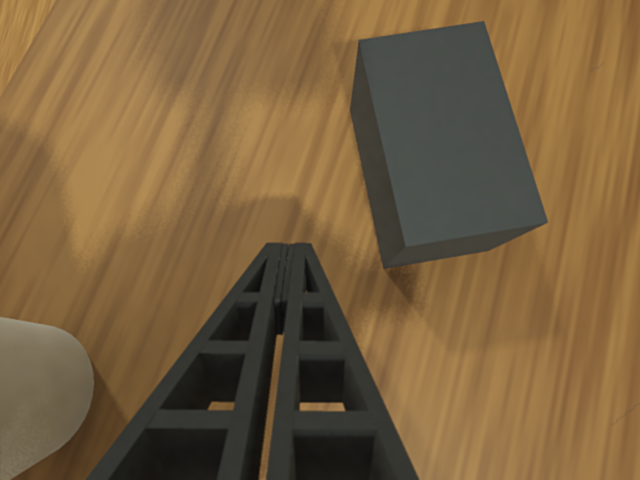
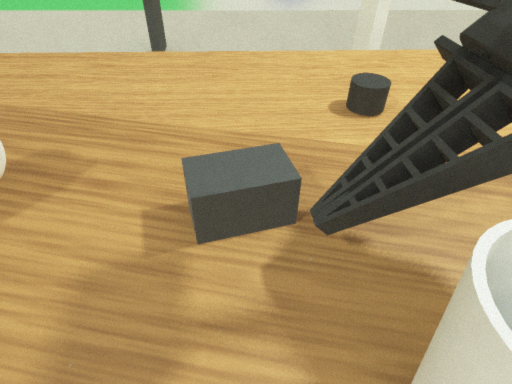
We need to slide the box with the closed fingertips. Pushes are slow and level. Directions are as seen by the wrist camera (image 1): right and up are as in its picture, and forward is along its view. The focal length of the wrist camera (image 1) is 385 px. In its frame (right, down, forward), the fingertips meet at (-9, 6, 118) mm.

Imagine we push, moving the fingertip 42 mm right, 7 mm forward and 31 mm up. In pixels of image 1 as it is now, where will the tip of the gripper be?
(419, 163)

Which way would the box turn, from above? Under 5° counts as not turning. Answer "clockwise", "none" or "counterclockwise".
counterclockwise
